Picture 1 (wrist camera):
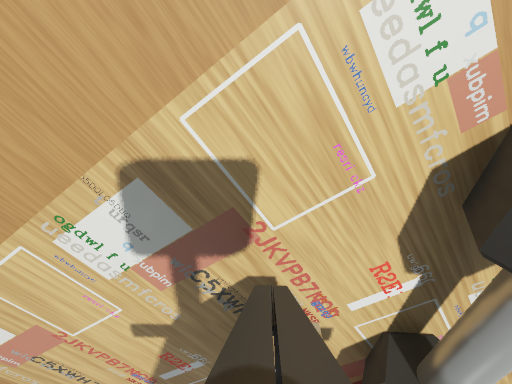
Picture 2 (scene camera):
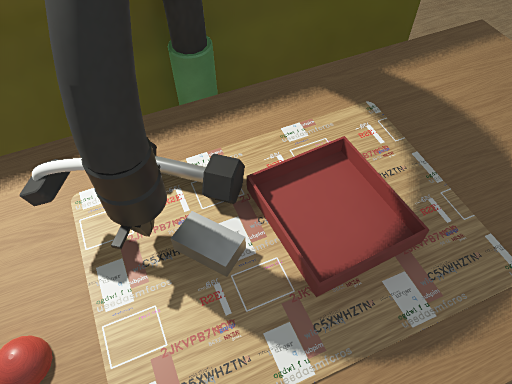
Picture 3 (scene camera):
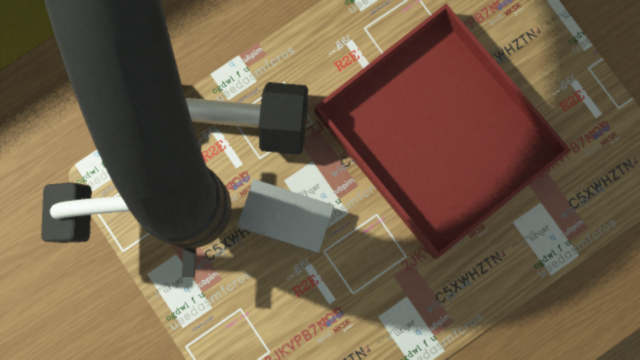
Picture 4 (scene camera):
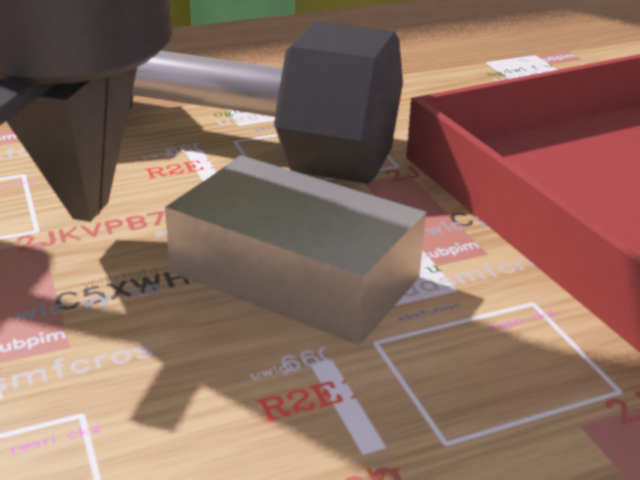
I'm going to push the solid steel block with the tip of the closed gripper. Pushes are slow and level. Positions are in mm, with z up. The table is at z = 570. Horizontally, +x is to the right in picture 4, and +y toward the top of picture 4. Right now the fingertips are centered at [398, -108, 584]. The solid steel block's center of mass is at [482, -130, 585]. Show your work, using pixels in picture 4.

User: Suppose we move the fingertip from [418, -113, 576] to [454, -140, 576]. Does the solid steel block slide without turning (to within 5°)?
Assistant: Center of mass: [295, 242]
Path: [139, 237] to [220, 276]
Looking along the push, its line passes 25 mm right of the center of mass.
Pushing on the right turns it counterclockwise.
Answer: No
